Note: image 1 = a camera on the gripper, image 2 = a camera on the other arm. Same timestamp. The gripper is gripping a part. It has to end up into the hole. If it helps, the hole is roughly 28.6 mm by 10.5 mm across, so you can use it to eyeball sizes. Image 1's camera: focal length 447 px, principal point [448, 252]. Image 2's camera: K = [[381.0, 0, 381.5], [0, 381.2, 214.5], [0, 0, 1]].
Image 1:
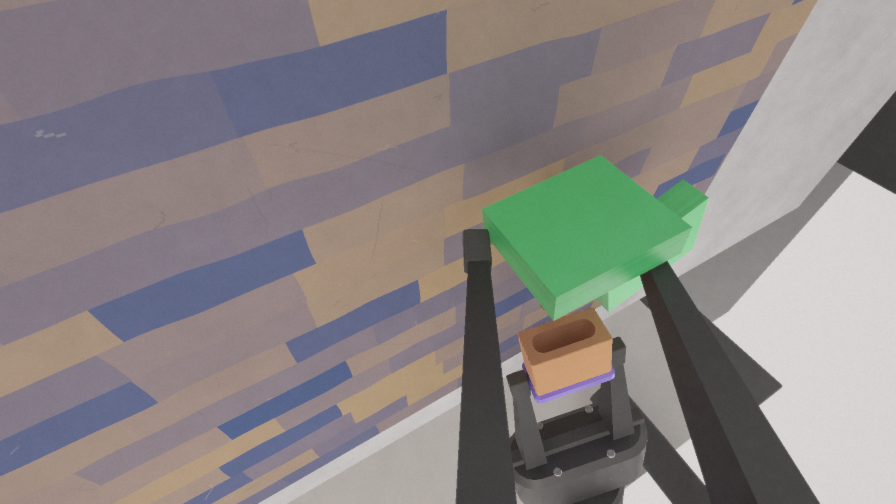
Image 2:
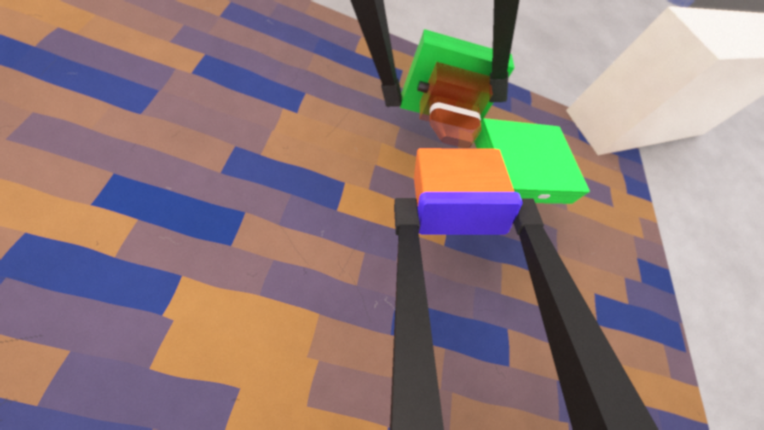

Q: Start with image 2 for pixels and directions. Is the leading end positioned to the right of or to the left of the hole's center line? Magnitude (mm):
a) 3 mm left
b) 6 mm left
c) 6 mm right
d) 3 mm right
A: d

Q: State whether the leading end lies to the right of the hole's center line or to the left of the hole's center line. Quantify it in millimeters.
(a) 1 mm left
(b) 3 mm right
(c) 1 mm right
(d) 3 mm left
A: b

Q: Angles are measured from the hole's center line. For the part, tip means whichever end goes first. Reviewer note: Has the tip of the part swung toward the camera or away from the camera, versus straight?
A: The tip has swung 4.0° away from the camera.

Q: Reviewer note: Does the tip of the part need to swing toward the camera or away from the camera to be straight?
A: The tip needs to swing 4.0° toward the camera.

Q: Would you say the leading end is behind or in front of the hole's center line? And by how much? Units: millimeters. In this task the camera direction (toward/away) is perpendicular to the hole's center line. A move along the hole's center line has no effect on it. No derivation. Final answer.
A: 2 mm behind

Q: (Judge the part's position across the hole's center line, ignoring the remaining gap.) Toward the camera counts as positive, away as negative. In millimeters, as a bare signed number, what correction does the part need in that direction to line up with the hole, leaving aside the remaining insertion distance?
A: 2

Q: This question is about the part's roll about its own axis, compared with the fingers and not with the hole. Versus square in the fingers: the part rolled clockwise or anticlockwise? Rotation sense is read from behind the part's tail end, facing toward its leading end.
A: anticlockwise

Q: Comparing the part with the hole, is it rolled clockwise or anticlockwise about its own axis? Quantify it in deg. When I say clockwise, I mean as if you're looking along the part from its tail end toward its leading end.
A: 12.4° anticlockwise

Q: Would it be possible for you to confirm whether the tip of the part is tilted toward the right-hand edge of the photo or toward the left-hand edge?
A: It is tilted toward the left-hand edge.

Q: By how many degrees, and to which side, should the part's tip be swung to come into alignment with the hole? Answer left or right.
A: 7.2 degrees, right
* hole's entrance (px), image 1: [563, 335]
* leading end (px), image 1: [567, 308]
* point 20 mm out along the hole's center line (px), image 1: [560, 308]
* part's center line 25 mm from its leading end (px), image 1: [573, 271]
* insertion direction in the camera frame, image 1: [0.24, 0.68, 0.69]
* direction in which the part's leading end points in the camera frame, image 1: [0.12, 0.64, 0.76]
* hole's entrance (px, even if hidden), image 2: [455, 164]
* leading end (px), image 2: [456, 142]
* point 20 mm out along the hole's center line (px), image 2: [449, 137]
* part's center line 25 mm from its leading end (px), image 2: [454, 109]
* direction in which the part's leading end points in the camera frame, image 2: [-0.07, 0.82, -0.57]
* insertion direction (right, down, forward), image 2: [0.02, 0.76, -0.65]
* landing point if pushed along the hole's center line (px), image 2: [462, 166]
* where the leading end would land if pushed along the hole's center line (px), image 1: [569, 331]

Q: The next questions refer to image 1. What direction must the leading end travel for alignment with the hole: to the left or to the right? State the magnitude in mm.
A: 3 mm left

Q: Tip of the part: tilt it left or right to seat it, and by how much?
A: Right by 7.1°

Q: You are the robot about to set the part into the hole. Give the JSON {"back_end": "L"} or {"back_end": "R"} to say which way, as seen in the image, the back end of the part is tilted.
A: {"back_end": "R"}
